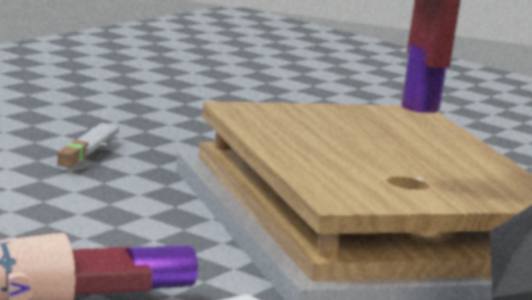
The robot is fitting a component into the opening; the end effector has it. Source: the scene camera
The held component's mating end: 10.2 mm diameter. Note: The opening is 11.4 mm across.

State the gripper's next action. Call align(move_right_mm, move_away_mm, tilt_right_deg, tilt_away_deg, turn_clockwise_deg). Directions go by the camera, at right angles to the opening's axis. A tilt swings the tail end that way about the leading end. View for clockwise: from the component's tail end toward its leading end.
align(0.0, 0.0, 0, 0, 0)
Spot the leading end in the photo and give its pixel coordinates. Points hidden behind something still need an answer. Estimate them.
(420,108)
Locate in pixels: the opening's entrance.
(408,182)
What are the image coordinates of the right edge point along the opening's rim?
(429,185)
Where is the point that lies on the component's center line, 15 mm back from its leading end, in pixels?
(429,49)
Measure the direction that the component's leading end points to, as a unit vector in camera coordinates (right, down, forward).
[-0.11, 0.89, 0.44]
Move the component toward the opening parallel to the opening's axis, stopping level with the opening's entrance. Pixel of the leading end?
(408,182)
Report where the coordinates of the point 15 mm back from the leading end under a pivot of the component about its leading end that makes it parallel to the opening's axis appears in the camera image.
(429,49)
